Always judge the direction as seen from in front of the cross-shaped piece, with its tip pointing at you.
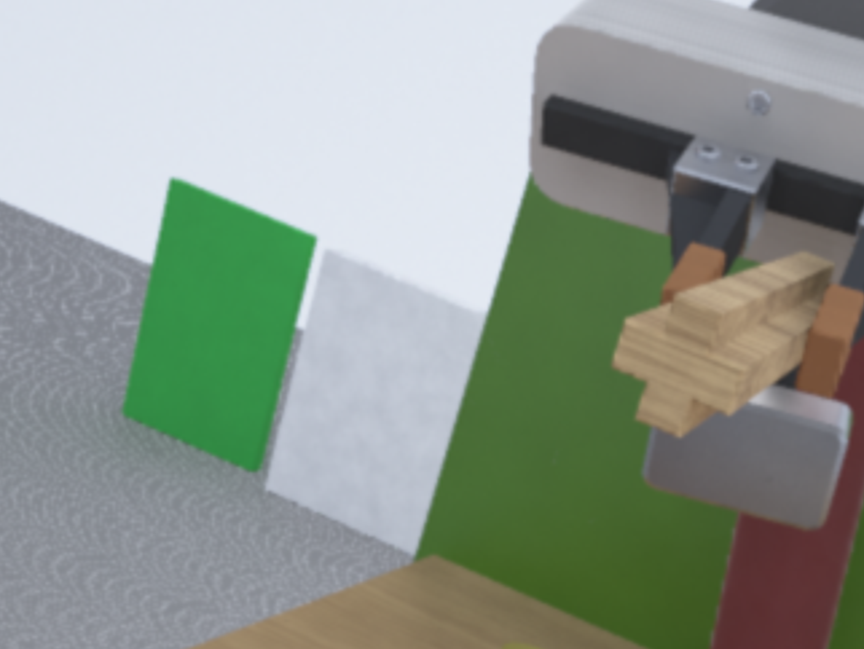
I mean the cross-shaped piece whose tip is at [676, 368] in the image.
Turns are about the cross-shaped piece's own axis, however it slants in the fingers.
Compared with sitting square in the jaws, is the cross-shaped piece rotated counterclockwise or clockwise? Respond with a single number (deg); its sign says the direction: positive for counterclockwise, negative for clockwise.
-5
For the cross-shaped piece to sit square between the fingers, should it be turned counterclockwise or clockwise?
Counterclockwise
